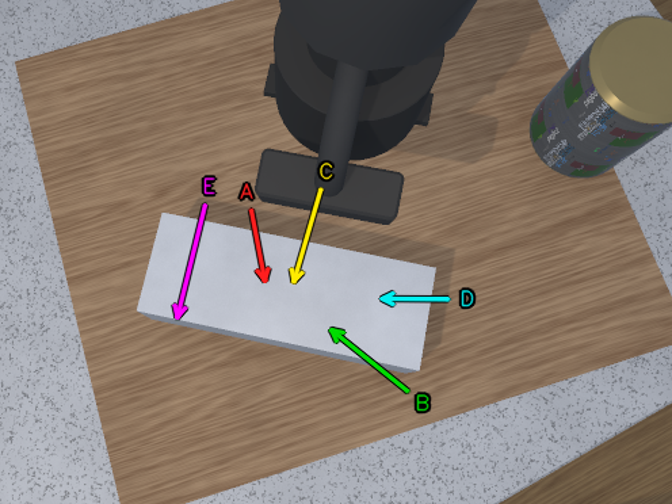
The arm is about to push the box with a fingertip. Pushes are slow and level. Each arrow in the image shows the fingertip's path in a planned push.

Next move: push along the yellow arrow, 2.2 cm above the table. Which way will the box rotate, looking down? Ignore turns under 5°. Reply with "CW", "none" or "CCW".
none
